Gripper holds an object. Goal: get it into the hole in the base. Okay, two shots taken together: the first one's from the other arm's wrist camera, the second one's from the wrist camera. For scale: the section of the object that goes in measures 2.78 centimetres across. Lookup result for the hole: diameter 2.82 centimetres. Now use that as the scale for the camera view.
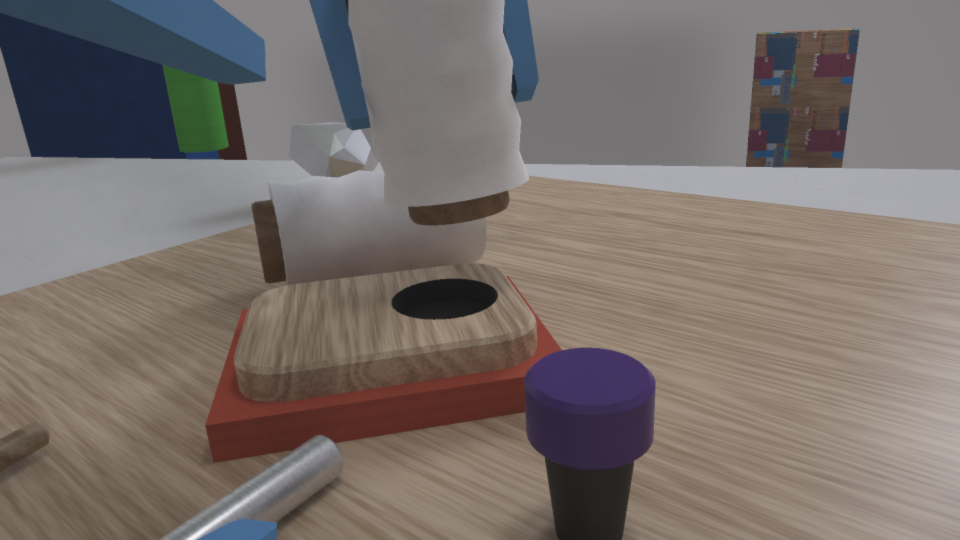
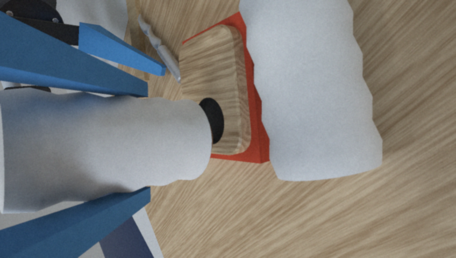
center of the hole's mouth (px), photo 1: (444, 297)
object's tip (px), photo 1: (460, 212)
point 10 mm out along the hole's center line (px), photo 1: (441, 261)
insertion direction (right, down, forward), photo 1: [0.05, 0.94, 0.34]
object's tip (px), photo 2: (195, 138)
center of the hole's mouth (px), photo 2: (209, 121)
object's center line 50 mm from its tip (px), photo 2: (88, 145)
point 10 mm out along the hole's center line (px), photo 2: (195, 122)
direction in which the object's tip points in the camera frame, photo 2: [0.70, -0.03, 0.71]
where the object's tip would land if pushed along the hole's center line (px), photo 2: (224, 134)
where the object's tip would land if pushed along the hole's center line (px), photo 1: (464, 277)

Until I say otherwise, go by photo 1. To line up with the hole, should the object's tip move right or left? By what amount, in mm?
left, 5.9 mm

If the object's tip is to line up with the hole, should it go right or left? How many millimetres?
left, 5.9 mm

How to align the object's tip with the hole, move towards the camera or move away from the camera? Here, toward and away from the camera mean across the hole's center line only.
towards

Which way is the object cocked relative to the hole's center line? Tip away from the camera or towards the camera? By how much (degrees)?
towards, 4 deg

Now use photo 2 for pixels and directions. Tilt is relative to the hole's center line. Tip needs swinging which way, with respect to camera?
Toward the camera.

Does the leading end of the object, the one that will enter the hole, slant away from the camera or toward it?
away

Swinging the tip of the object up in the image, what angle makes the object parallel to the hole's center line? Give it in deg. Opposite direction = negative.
5

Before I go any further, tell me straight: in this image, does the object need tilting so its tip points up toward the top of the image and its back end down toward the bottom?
Yes
